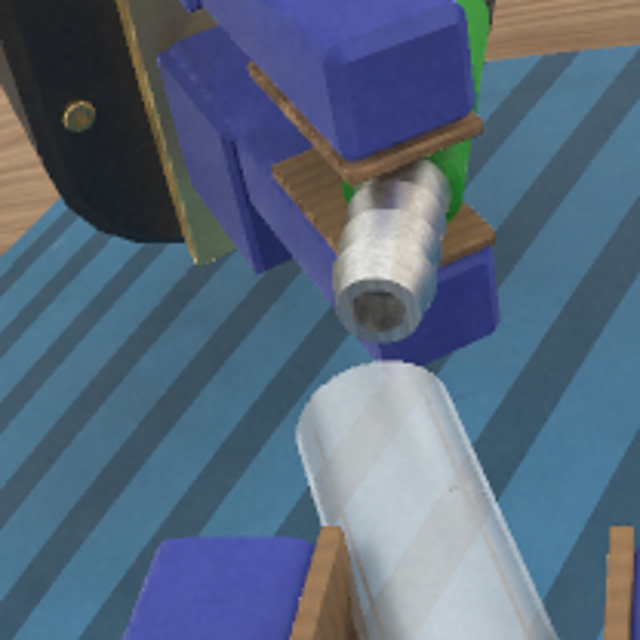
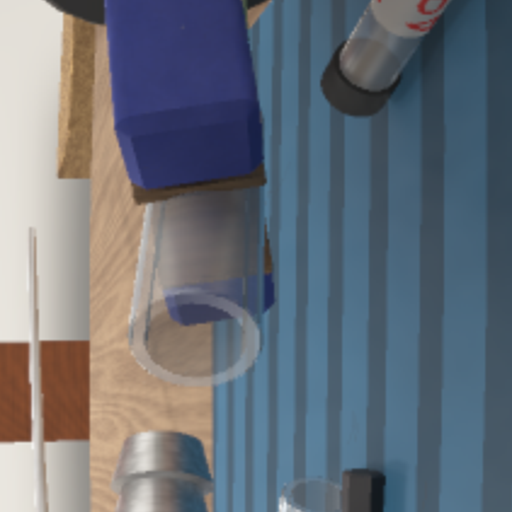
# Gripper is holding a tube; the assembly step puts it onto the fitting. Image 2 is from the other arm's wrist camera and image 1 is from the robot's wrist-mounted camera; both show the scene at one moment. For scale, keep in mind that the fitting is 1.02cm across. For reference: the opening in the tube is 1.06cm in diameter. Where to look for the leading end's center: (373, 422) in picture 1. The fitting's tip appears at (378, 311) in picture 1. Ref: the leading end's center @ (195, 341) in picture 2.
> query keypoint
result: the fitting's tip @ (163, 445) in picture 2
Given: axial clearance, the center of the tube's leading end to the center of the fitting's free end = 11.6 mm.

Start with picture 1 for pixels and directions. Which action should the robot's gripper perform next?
Swing the tube's rear end 20° left and 7° farther from the camera, pivoting on its leading end. Move the tube 1.4 mm left and 2.7 mm closer to the camera. Then slide it straight on.
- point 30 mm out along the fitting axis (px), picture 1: (333, 565)
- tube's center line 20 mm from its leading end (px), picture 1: (436, 587)
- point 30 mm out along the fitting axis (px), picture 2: (172, 193)
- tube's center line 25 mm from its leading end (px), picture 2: (205, 202)
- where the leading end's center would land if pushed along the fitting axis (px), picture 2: (193, 446)
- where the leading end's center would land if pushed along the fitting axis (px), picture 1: (389, 334)
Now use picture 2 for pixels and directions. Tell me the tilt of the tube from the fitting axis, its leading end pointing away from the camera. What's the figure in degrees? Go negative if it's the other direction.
-21
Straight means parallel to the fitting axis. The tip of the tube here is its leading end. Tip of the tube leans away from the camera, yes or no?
No
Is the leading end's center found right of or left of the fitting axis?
right
